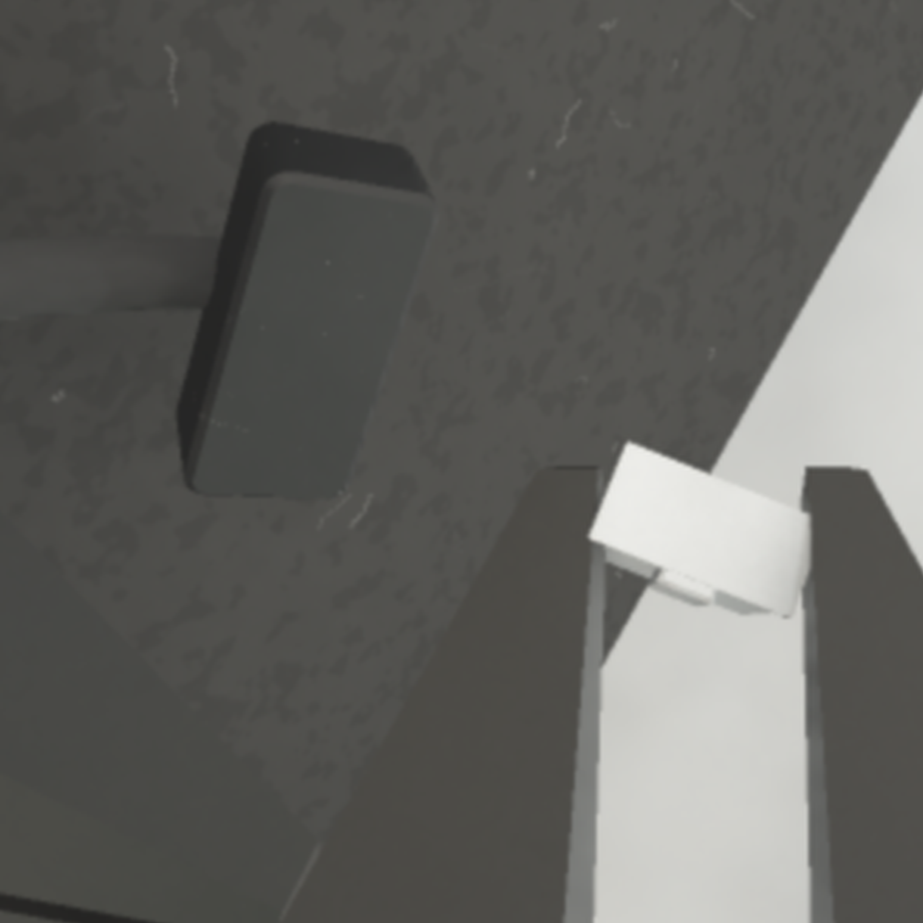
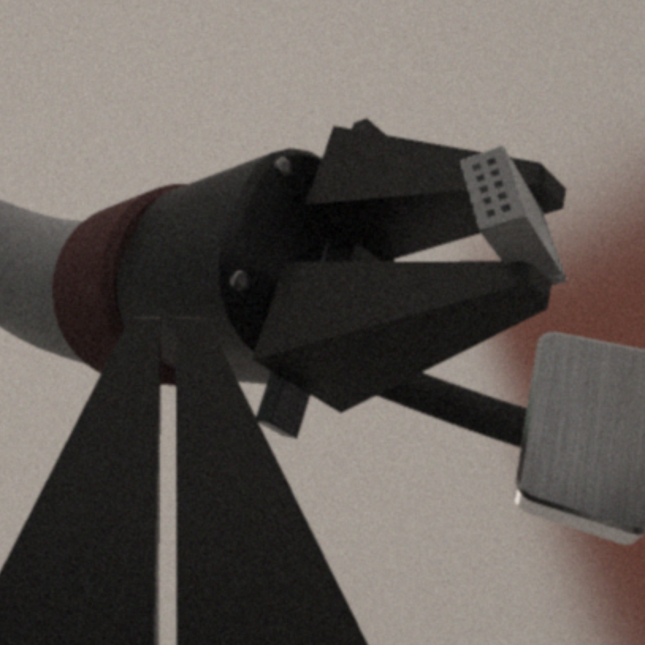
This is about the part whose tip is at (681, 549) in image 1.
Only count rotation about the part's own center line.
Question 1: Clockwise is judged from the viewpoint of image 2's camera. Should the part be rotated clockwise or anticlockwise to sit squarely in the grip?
Clockwise
